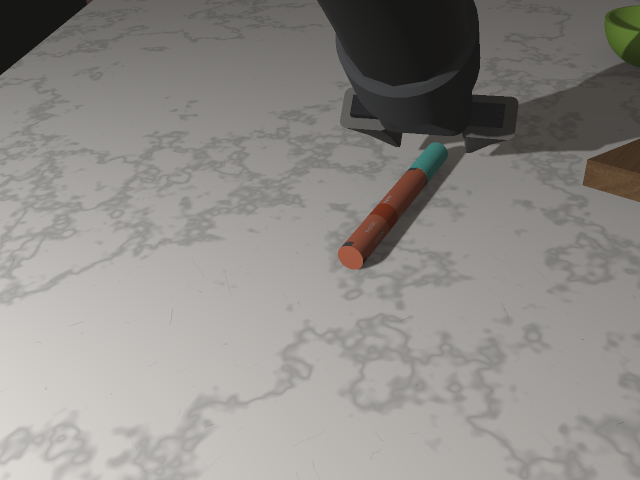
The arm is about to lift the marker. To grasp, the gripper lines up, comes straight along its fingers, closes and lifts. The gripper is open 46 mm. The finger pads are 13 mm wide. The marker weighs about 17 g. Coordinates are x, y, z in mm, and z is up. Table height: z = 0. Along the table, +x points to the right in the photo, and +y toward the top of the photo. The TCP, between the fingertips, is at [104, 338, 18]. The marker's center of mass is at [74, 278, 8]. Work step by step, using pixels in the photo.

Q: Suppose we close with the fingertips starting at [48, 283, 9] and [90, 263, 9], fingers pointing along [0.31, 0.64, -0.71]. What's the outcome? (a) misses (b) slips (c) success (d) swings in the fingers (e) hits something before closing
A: Open fingertips: [358, 195] and [427, 208]
Their height above the table: 9 mm
Way in: clear.
The fingers overlap it by 16 mm from their tips.
Width at the pads: 15 mm
Once gripped, the pads press on it head-on.
Weight: about 17 g
Center of mass: [399, 198]
The pads can hold that.
Answer: c
